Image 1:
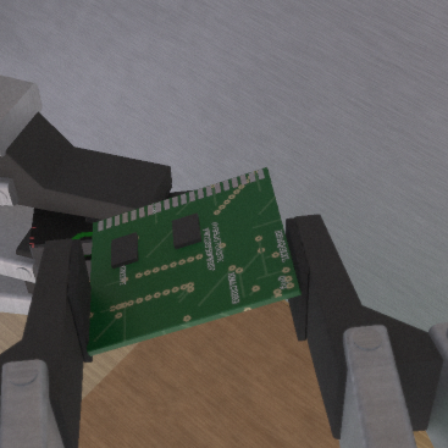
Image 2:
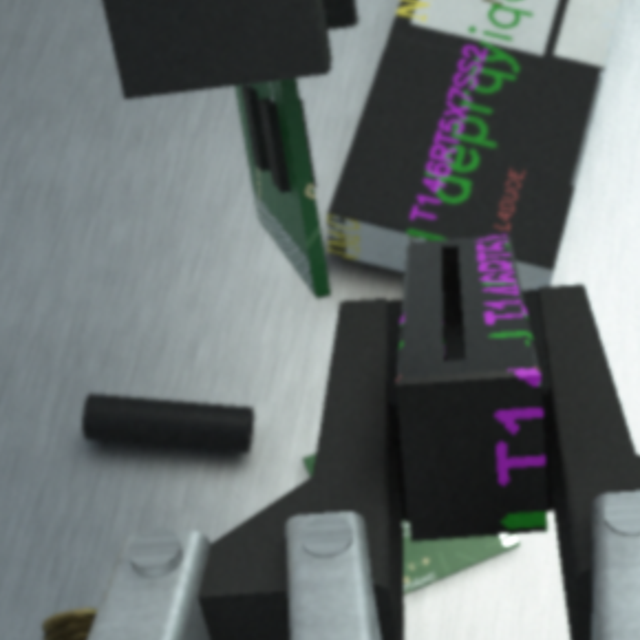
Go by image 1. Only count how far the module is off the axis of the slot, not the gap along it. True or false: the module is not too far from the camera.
True
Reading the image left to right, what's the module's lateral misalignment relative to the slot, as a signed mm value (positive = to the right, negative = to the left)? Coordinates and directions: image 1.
+11 mm
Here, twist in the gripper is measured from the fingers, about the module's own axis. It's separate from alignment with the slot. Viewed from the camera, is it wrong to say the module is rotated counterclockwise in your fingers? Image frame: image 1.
No
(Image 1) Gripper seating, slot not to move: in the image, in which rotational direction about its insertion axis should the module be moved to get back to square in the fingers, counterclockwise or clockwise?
Clockwise
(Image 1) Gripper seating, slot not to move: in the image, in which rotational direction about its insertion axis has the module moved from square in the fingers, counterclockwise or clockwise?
Counterclockwise
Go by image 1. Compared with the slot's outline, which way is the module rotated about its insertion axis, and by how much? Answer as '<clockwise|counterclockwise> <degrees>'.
counterclockwise 15
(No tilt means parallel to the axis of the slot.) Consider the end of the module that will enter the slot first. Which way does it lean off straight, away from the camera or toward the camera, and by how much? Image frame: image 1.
Away from the camera, 3°
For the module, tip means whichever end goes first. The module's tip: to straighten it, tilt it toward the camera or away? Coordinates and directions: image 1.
Toward, by 3°.
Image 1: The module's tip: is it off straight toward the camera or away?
Away, by 3°.
